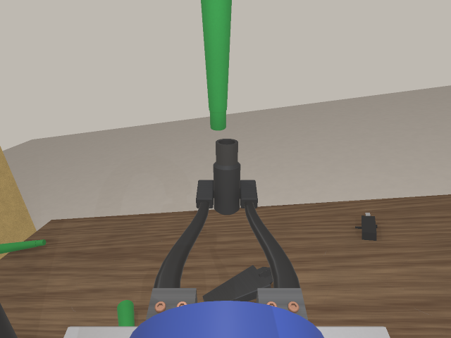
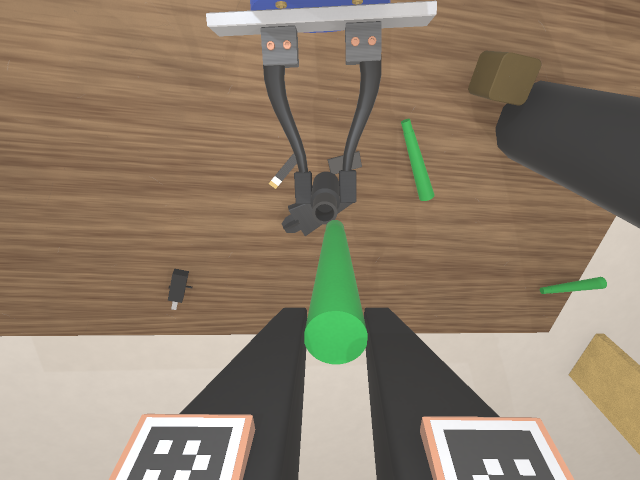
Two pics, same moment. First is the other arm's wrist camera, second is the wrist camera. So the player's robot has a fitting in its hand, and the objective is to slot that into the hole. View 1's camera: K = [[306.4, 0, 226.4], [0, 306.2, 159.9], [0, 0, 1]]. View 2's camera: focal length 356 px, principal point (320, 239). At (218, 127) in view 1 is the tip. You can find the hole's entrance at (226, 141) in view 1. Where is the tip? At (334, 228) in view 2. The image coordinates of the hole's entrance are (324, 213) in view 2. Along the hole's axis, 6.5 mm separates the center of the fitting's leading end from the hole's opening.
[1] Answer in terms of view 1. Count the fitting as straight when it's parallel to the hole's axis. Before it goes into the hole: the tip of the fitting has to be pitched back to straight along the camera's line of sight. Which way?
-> Toward the lens
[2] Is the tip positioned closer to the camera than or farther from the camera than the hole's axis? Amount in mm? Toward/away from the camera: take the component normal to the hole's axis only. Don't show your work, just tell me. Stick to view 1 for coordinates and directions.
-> Farther, 5 mm
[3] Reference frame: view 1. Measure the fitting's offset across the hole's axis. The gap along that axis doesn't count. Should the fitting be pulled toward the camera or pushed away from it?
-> pulled
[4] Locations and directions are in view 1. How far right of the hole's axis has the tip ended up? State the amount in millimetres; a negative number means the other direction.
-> -5
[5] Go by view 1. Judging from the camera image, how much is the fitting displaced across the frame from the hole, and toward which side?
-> 5 mm toward the left
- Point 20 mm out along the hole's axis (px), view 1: (226, 104)
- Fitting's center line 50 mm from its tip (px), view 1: (216, 27)
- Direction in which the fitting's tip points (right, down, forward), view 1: [0.00, 0.87, 0.49]
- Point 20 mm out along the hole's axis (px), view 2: (323, 232)
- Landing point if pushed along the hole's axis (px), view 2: (334, 222)
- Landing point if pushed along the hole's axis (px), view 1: (218, 139)
